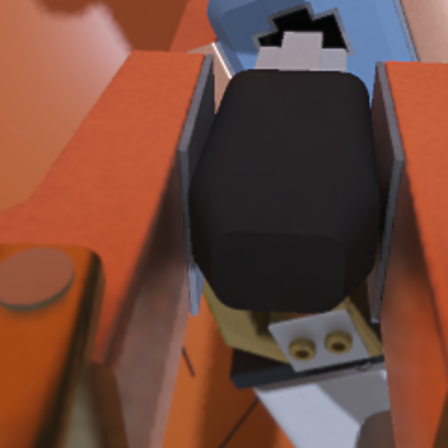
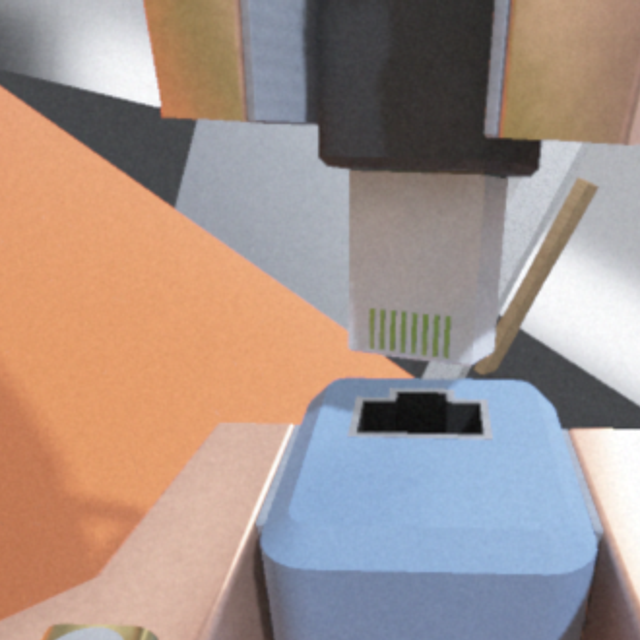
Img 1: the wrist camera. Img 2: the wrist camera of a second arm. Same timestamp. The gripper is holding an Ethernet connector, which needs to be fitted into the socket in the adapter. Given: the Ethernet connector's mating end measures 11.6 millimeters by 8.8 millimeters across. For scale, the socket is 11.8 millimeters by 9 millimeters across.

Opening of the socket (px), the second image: (420, 417)
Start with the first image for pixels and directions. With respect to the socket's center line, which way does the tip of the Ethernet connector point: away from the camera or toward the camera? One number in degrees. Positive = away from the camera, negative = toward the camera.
10
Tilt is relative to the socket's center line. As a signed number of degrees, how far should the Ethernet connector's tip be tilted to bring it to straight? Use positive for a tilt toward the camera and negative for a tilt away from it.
+10°
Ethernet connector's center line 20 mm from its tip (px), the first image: (294, 138)
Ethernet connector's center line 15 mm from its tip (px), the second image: (430, 171)
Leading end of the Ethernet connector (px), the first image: (302, 69)
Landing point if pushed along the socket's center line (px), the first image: (303, 44)
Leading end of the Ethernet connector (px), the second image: (422, 352)
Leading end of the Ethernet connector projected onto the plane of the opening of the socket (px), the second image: (421, 417)
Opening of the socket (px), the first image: (303, 44)
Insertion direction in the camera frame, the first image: [0.02, -0.61, 0.79]
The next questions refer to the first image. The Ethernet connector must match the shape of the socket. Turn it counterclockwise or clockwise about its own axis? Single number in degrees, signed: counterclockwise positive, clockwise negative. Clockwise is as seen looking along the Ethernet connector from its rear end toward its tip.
21
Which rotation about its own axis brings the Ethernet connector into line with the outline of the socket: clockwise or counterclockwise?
Counterclockwise
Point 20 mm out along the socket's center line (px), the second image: (423, 195)
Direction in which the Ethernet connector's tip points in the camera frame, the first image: [0.06, -0.46, 0.89]
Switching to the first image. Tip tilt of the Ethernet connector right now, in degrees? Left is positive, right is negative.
-2°
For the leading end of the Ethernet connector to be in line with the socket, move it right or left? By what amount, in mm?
0.0 mm
